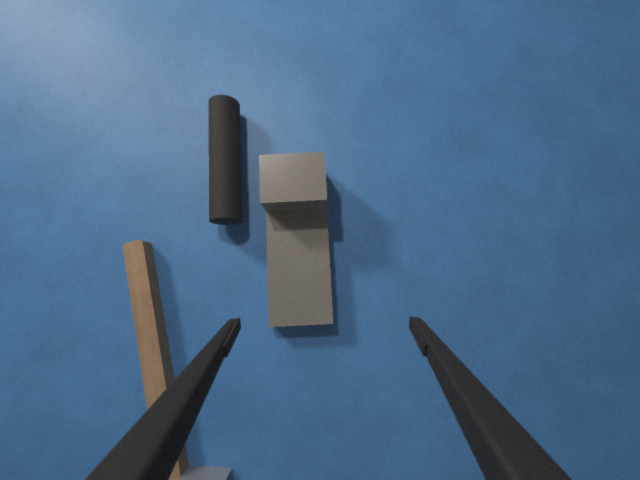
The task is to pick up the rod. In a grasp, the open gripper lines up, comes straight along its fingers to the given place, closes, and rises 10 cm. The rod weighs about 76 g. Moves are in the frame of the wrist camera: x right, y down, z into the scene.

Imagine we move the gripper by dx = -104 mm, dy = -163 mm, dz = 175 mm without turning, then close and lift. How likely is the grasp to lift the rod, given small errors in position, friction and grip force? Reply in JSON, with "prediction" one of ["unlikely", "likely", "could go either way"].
{"prediction": "likely"}

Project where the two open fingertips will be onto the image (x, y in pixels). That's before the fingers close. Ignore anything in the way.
(182, 107) and (249, 106)

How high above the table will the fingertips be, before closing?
20 mm

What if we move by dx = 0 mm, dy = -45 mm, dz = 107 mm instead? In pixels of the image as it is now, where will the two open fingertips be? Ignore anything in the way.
(278, 223) and (366, 222)

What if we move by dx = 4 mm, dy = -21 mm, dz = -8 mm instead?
(244, 271) and (424, 269)

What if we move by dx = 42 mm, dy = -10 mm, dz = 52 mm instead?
(339, 280) and (455, 279)

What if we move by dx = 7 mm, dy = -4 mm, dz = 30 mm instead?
(270, 297) and (404, 296)

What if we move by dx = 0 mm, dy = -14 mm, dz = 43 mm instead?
(262, 274) and (384, 273)

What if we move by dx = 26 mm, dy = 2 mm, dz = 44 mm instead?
(311, 303) and (433, 303)

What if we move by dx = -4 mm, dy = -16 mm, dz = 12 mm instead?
(238, 279) and (390, 277)
